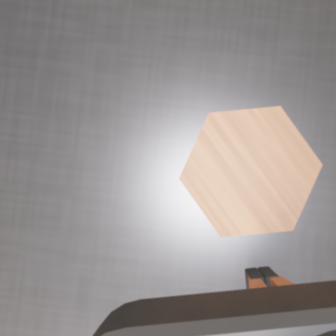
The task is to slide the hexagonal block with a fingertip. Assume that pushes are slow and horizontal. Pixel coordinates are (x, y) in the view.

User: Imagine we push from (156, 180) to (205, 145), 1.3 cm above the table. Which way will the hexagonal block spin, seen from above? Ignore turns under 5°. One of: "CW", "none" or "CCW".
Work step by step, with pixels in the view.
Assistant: In the view, it goes mostly right.
The center of mass is at (249, 172).
The push's line passes above the center of mass.
Pushing right, above the center of mass, turns it clockwise.
Answer: CW
